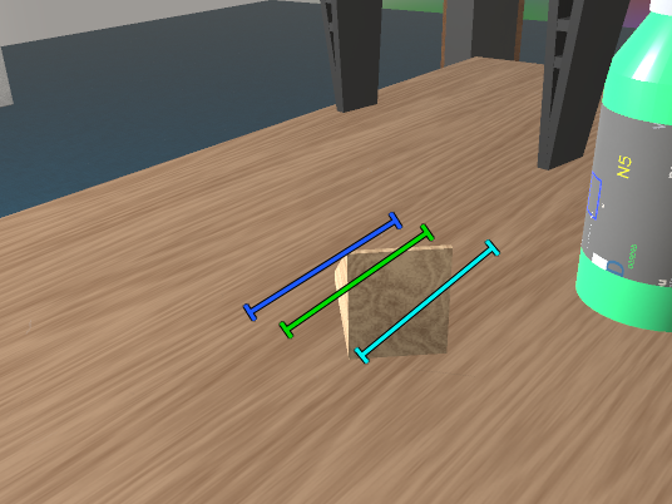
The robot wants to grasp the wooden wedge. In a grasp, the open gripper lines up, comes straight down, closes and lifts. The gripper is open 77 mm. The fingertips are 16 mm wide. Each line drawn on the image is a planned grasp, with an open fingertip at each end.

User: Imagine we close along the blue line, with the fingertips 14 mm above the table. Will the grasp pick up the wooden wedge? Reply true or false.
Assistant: false
